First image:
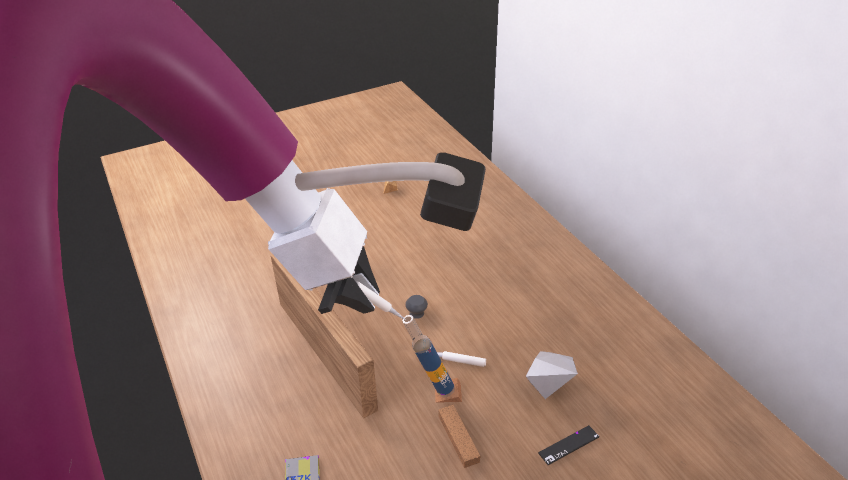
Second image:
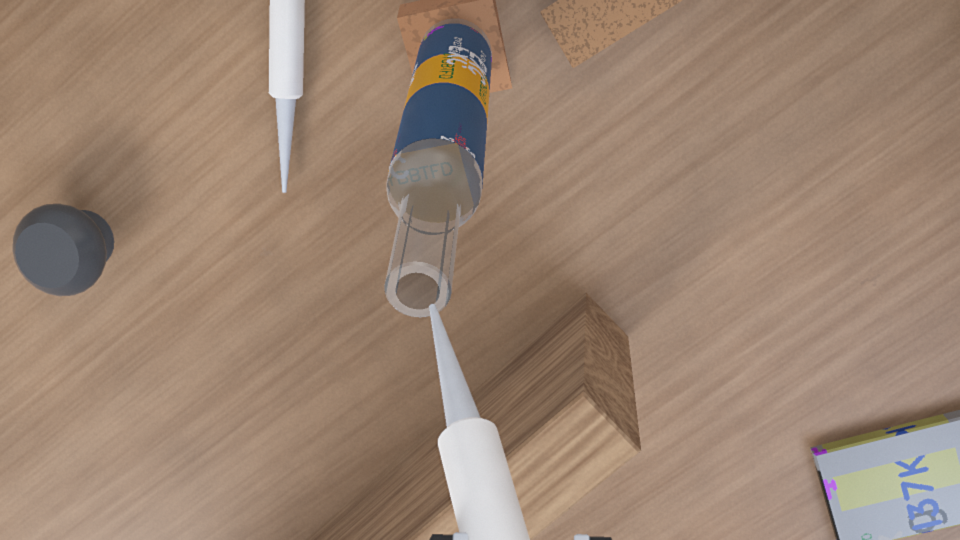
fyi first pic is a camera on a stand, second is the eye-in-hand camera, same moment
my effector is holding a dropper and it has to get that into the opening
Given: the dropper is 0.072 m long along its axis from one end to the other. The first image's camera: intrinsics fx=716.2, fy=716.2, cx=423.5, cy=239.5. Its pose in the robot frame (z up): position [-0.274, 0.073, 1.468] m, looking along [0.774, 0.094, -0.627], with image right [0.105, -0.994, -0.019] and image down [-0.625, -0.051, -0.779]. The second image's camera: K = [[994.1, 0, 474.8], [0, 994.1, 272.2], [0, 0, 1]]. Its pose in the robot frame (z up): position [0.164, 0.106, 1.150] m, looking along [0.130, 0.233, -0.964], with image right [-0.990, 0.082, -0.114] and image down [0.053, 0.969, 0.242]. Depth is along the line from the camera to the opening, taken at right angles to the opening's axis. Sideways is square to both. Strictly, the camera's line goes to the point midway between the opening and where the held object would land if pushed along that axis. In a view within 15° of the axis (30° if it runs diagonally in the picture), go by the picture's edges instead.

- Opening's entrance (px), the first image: (407, 319)
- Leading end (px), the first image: (405, 319)
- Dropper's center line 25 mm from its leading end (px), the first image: (388, 308)
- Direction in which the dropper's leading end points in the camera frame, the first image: [0.58, 0.48, 0.66]
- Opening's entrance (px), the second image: (417, 291)
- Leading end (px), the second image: (432, 306)
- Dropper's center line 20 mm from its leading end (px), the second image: (458, 402)
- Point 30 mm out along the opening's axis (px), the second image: (398, 411)
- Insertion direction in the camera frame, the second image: [0.04, -0.54, 0.84]
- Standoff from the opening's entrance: 2.8 mm
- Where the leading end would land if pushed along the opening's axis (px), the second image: (433, 296)
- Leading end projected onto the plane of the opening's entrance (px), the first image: (406, 321)
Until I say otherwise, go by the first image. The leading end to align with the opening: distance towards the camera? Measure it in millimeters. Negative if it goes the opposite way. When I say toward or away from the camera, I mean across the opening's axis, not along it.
-1.7
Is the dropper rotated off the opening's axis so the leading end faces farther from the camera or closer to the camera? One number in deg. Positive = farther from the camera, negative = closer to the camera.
+6
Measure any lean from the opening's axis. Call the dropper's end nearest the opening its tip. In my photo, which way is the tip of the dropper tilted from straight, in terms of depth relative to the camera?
Away from the camera
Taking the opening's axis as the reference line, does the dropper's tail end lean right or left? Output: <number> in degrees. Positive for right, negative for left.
-19
